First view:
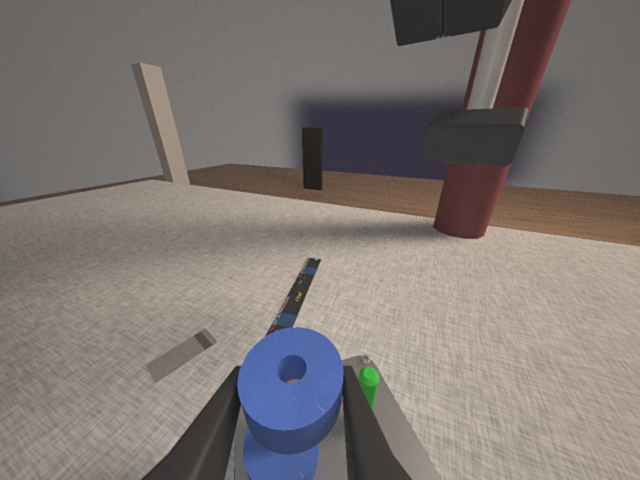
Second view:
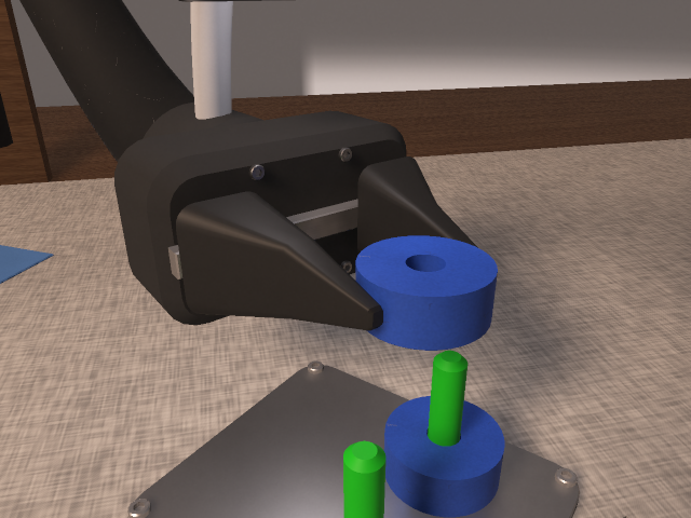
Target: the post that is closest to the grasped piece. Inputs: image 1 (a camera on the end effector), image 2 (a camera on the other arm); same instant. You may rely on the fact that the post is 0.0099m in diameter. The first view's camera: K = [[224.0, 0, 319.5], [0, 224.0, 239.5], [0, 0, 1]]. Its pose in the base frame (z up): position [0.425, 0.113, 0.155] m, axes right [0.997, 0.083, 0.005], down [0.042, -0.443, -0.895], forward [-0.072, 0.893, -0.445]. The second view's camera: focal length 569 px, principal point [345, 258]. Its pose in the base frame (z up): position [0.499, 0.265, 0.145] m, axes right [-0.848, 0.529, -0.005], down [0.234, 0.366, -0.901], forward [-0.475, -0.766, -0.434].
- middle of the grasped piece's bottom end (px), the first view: [294, 393]
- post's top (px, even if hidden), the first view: [277, 404]
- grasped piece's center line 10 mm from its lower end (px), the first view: [292, 377]
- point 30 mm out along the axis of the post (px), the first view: [270, 358]
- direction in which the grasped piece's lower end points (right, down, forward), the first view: [0.00, 0.89, 0.45]
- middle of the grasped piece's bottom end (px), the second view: [422, 312]
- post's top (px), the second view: [451, 356]
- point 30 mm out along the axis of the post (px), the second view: [459, 262]
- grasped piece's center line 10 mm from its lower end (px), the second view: [424, 280]
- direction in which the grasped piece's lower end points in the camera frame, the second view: [0.00, 0.90, 0.43]
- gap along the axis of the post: 15.6 mm
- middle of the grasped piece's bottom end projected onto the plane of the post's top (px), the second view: [419, 359]
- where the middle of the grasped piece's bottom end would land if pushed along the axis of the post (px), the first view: [295, 415]

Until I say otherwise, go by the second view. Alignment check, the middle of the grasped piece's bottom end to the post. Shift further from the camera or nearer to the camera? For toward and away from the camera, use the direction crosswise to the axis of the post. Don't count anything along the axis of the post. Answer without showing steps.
further

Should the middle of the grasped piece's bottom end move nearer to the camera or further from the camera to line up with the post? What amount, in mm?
3.4 mm further

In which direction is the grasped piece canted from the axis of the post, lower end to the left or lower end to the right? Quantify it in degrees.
0°

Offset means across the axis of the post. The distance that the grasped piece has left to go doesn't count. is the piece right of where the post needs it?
no
